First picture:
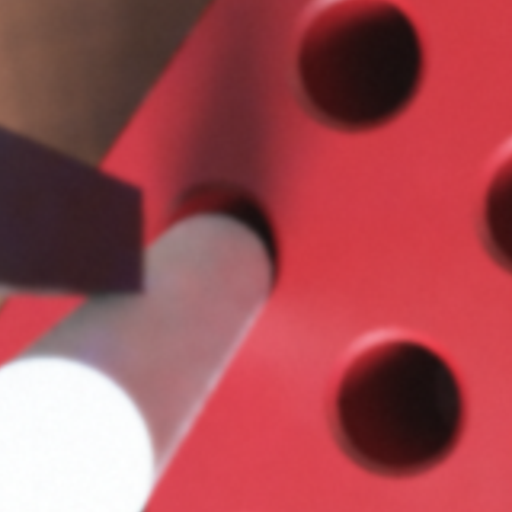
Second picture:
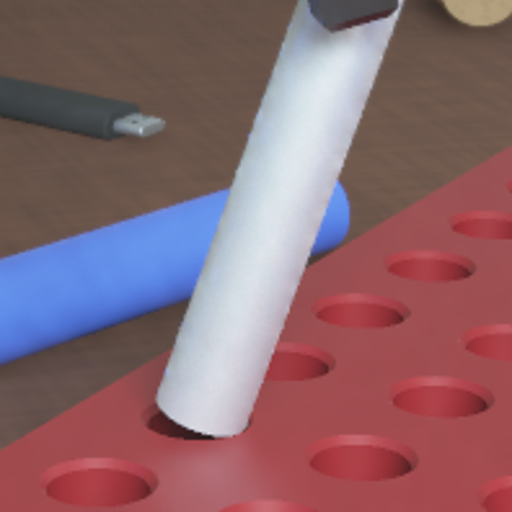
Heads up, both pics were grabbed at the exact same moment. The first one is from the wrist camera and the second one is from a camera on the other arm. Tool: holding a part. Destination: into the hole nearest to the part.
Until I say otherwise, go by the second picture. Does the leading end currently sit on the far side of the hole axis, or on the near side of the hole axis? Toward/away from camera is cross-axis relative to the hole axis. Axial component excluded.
near side
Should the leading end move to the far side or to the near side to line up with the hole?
far side
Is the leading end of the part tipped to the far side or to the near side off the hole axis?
far side
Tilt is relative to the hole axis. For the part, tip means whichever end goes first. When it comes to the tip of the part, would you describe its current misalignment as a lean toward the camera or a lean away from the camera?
Away
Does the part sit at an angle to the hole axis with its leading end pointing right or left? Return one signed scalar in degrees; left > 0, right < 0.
17
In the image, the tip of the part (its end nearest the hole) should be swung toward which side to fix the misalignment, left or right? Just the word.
right
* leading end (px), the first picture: (209, 276)
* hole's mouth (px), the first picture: (214, 253)
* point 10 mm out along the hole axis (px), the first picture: (168, 252)
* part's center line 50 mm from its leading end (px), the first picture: (121, 377)
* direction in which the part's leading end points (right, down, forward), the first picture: [0.17, -0.17, 0.97]
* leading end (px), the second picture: (201, 410)
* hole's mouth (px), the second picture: (196, 417)
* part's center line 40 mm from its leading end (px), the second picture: (320, 83)
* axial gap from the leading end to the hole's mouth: 1.7 mm
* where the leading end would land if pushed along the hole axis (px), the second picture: (200, 424)
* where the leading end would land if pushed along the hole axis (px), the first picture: (216, 276)
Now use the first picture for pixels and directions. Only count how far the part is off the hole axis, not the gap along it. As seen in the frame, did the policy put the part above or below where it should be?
Below
